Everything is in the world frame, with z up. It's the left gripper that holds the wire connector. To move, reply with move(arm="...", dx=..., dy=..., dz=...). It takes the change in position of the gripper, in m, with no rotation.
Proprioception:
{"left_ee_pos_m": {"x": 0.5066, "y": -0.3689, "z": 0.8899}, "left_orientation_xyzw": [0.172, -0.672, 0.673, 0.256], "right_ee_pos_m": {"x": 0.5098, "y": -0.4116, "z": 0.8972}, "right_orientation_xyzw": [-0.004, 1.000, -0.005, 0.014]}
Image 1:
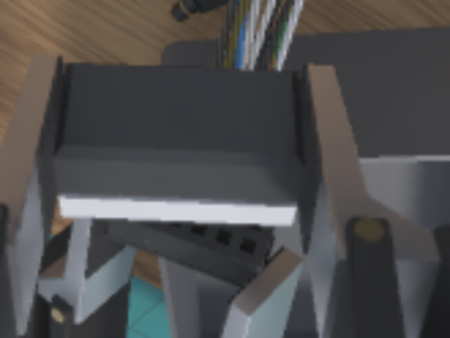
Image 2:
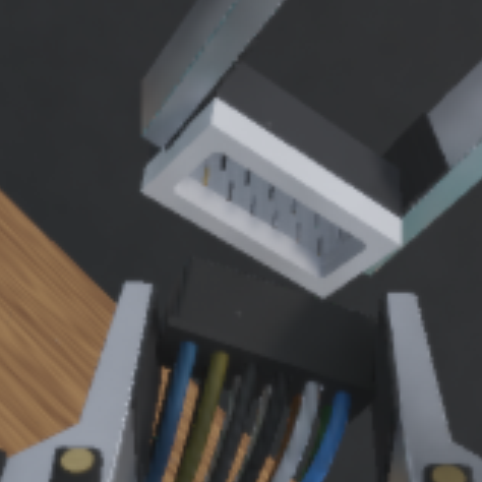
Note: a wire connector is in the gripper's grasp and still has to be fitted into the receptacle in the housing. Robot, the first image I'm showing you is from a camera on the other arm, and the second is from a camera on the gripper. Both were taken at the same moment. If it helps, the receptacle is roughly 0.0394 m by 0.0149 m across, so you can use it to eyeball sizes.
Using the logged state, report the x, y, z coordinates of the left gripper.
{"x": 0.5066, "y": -0.3689, "z": 0.8899}

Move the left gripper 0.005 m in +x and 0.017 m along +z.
move(arm="left", dx=0.0050, dy=0.0000, dz=0.0170)
